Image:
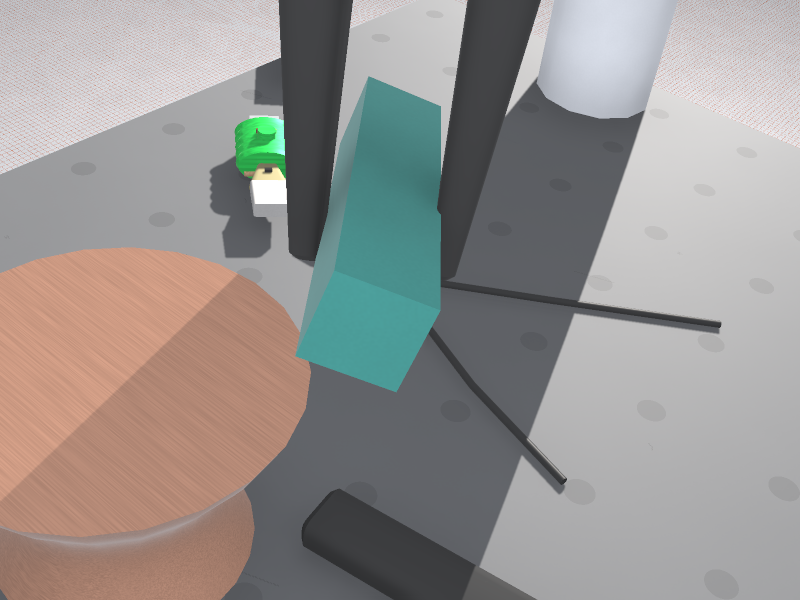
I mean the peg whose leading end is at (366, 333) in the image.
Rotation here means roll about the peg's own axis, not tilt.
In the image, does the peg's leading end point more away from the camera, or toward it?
toward

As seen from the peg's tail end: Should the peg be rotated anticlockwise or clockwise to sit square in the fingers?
clockwise
